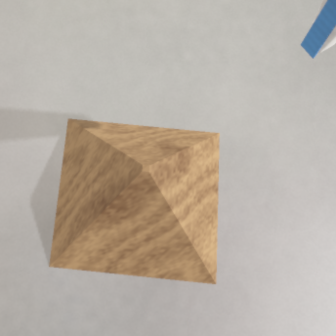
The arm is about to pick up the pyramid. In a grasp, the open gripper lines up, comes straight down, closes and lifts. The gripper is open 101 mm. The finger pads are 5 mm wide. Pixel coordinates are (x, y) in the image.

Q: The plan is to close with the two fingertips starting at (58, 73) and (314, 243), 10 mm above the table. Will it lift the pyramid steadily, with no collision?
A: No.
